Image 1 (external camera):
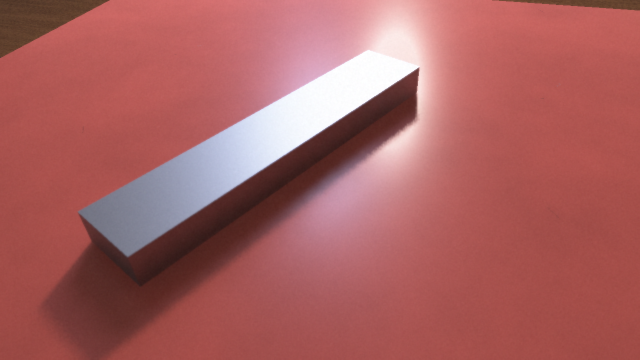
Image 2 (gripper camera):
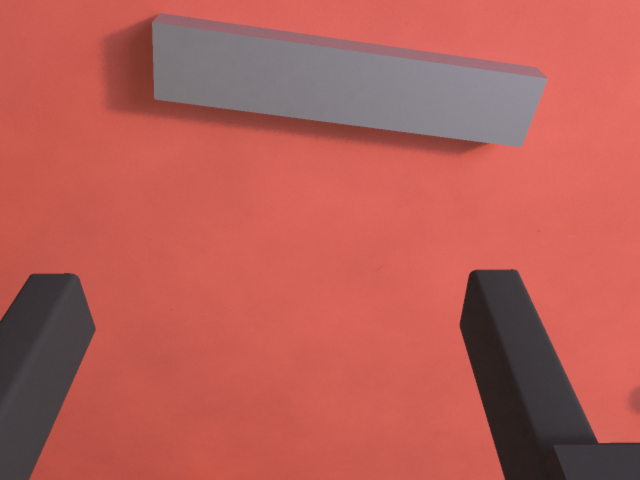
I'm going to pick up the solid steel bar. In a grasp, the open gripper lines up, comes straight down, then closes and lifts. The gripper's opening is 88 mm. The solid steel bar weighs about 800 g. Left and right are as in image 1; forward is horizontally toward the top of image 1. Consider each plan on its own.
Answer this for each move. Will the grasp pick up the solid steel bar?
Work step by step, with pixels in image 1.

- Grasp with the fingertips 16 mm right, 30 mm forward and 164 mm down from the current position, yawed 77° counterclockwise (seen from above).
Open fingertips: [223, 94] and [338, 161]
Their height above the table: 9 mm
Way in: clear.
The fingers overlap it by 7 mm from their tips.
Width at the pads: 36 mm
Once gripped, the pads press on it head-on.
Weight: about 800 g
Center of mass: [282, 139], 6 mm horizontally from the middle of where it's gripped
The pads can hold that.
Answer: Yes.

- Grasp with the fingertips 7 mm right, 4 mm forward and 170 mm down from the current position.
Open fingertips: [182, 224] and [305, 123]
Their height above the table: 2 mm
Way in: a finger hits the solid steel bar at [157, 194].
Answer: No.

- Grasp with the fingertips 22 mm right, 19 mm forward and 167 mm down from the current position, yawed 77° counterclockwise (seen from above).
Open fingertips: [232, 110] and [352, 182]
Their height above the table: 5 mm
Way in: clear.
The fingers overlap it by 11 mm from their tips.
Width at the pads: 36 mm
Once gripped, the pads press on it about 5° from head-on.
Weight: about 800 g
Center of mass: [282, 139], 3 mm horizontally from the middle of where it's gripped
The pads can hold that.
Answer: Yes.
